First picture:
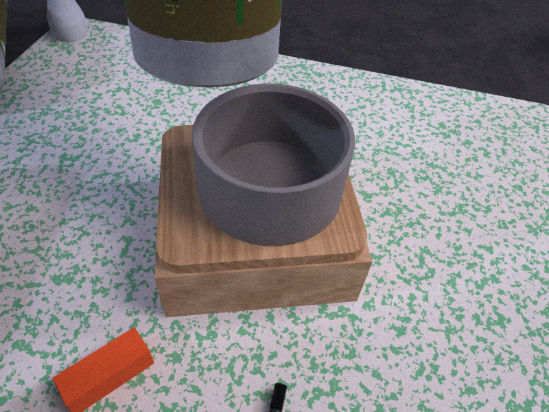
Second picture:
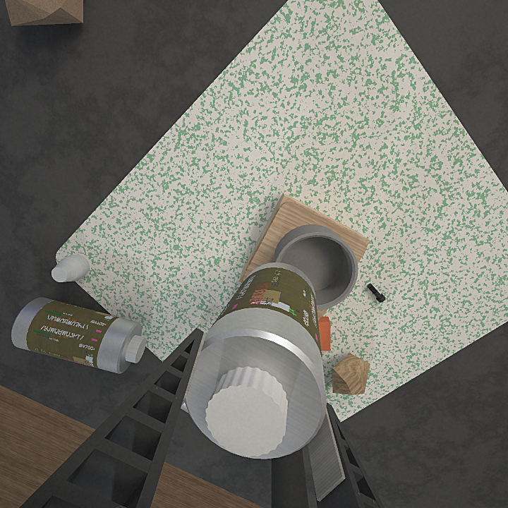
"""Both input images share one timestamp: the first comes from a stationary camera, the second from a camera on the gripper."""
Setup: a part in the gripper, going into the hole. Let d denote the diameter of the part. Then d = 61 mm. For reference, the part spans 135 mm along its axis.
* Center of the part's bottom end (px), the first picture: (207, 55)
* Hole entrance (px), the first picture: (274, 131)
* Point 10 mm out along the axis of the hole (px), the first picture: (275, 113)
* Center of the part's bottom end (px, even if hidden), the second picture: (277, 298)
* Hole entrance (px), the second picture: (315, 273)
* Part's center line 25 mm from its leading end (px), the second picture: (274, 309)
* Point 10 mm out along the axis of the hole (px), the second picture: (317, 277)
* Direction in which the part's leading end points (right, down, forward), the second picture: [0.18, -0.21, 0.96]
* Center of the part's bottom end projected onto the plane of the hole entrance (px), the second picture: (276, 287)
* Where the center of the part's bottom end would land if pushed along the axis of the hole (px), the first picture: (210, 100)
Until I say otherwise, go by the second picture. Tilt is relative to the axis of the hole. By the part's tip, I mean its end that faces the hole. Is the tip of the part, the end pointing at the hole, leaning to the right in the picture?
Yes
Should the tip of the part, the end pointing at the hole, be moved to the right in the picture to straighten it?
No
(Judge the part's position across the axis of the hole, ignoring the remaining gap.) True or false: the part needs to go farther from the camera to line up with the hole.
False
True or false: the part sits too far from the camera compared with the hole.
True
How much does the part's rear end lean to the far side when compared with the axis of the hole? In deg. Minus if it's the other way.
-6
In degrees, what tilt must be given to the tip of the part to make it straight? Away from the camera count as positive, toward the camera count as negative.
-6°
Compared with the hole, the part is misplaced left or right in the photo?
Left
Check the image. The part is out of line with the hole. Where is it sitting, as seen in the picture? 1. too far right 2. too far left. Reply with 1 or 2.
2
